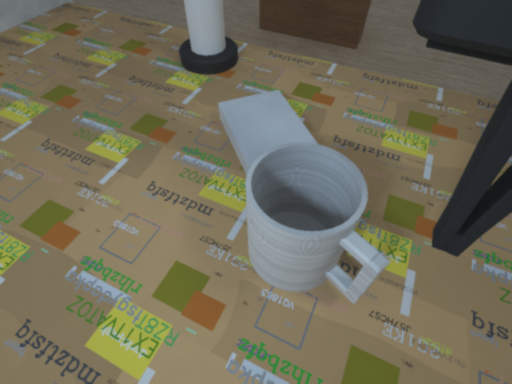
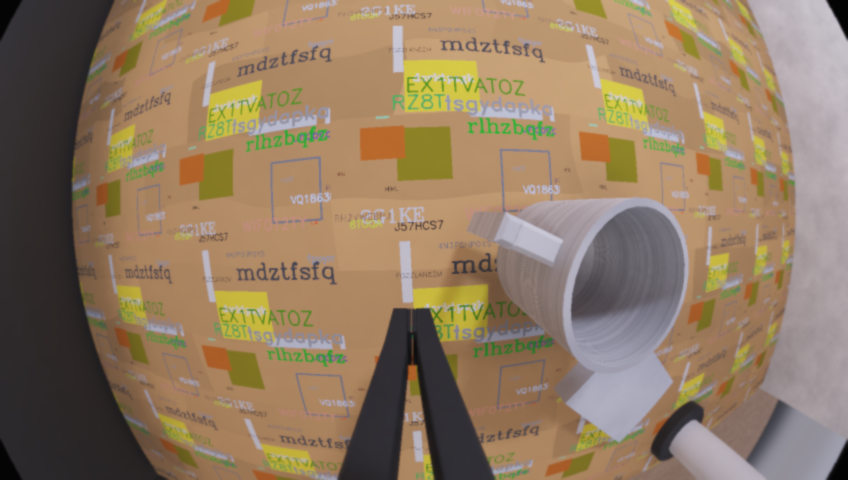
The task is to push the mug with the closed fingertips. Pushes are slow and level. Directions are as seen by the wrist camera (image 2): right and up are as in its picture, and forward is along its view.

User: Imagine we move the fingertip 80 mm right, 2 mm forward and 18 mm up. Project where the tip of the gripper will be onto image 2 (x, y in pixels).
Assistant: (580, 280)

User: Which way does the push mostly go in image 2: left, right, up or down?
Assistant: right

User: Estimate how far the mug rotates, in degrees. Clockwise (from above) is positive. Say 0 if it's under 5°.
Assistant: 0

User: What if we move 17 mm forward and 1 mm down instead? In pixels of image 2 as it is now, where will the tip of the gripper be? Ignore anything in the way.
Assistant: (413, 317)

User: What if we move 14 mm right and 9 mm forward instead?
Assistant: (441, 319)

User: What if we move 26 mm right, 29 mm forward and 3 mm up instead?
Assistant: (461, 304)

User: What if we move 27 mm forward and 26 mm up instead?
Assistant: (413, 261)
